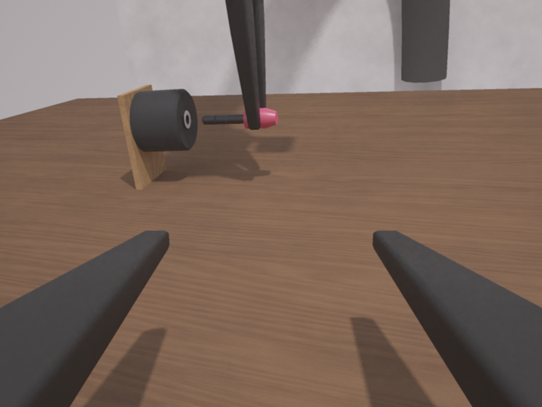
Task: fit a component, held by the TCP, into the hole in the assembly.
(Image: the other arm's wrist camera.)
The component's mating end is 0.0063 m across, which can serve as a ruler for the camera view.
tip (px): (203, 119)
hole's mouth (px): (187, 119)
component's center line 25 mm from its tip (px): (238, 119)
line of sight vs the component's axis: 69°
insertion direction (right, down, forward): [-0.98, 0.01, 0.20]
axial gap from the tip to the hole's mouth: 1.2 cm
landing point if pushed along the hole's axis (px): (185, 120)
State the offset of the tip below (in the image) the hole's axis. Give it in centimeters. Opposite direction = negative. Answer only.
0.1
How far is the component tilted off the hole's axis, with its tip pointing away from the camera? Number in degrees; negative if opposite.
2
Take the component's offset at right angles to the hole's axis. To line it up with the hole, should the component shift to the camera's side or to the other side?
the other side
